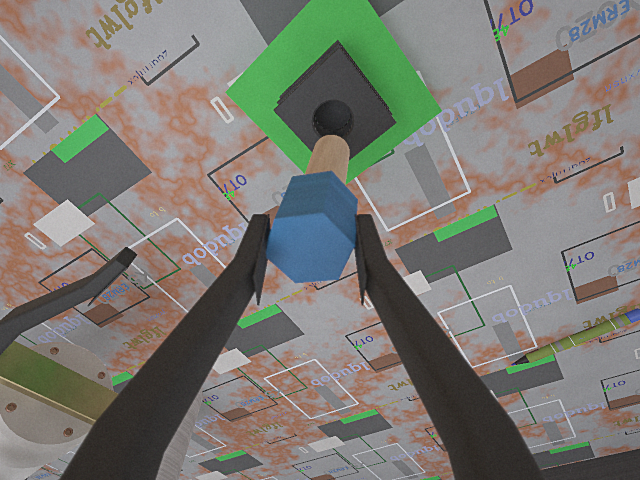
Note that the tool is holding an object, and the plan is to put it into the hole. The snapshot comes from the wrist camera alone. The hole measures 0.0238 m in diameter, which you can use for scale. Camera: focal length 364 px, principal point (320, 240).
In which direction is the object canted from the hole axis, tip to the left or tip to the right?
right
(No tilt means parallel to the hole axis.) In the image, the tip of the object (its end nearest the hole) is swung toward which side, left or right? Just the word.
right
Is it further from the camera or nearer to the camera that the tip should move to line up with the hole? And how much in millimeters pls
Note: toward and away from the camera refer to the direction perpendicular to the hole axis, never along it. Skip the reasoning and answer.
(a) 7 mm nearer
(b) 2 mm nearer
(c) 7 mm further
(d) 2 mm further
a
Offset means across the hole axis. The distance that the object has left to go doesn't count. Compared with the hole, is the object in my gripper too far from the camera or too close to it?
It's too far from the camera.
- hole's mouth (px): (332, 121)
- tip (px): (331, 152)
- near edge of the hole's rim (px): (332, 101)
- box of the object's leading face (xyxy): [313, 134, 349, 169]
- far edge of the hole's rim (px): (333, 140)
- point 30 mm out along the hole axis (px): (333, 138)
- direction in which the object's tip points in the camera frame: [0.12, -0.57, 0.81]
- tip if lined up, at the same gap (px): (333, 139)
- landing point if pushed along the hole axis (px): (331, 133)
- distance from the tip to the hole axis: 7 mm
